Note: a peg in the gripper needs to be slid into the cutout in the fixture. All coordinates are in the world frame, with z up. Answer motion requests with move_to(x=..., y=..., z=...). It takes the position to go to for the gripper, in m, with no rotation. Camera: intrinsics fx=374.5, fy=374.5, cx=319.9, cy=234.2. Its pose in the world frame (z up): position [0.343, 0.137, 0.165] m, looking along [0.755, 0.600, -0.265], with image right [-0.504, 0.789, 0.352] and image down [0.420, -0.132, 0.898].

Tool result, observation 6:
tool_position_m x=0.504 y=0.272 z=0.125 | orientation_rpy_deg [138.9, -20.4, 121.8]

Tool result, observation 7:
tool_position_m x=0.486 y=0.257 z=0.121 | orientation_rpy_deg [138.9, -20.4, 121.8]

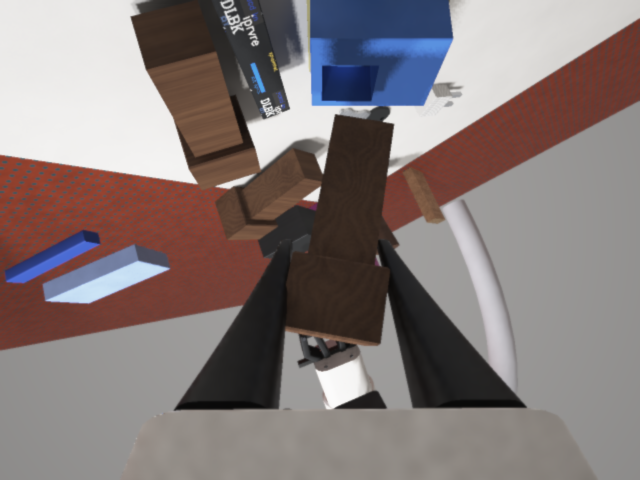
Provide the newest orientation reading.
[138.9, -20.4, 121.8]

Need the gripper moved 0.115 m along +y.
move_to(x=0.486, y=0.372, z=0.121)
